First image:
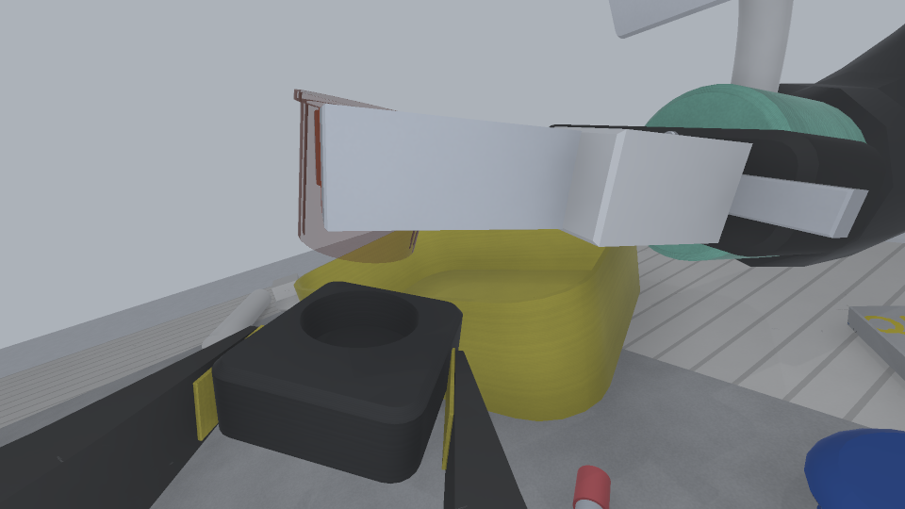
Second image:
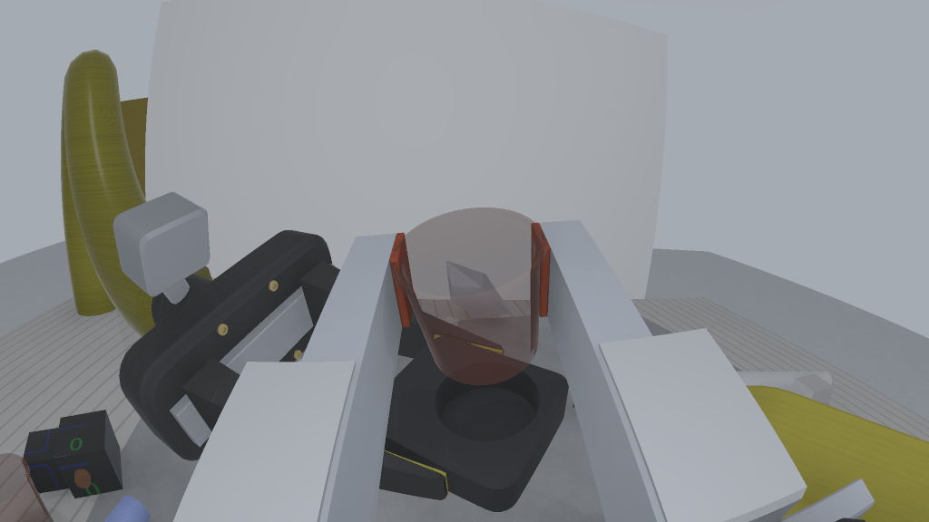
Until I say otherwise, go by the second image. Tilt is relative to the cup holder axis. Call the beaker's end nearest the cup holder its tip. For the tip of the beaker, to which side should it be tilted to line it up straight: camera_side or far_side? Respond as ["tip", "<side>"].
["tip", "camera_side"]
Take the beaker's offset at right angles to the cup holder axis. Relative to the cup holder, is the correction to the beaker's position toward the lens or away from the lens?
Toward the lens
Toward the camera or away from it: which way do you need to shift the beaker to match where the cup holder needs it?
Toward
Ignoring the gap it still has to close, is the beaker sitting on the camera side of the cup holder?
No
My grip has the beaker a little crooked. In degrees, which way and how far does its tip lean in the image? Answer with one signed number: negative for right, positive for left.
-5°
